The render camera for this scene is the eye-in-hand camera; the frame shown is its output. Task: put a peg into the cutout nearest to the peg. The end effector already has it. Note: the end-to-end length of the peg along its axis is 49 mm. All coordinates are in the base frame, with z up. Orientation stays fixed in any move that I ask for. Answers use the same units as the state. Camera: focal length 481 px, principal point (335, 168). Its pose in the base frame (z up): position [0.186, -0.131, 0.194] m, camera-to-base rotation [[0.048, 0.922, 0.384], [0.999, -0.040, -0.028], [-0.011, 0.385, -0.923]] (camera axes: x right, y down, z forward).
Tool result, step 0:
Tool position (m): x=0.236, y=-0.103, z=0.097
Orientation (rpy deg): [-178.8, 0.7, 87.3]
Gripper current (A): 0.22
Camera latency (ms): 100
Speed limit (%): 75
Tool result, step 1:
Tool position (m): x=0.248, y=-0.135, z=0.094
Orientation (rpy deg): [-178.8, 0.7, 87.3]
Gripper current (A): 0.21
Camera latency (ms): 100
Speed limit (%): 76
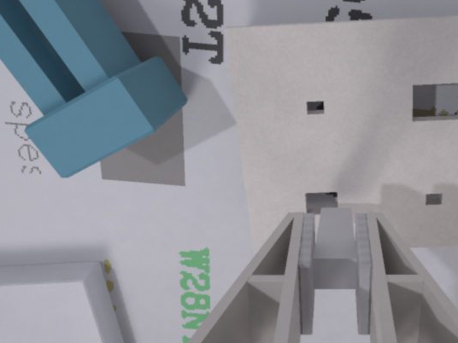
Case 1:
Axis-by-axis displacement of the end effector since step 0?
x=0.012, y=-0.032, z=-0.003
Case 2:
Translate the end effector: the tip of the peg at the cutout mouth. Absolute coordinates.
x=0.247, y=-0.140, z=0.085
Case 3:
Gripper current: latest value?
0.21 A
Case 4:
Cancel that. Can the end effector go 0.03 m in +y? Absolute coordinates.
x=0.248, y=-0.105, z=0.094
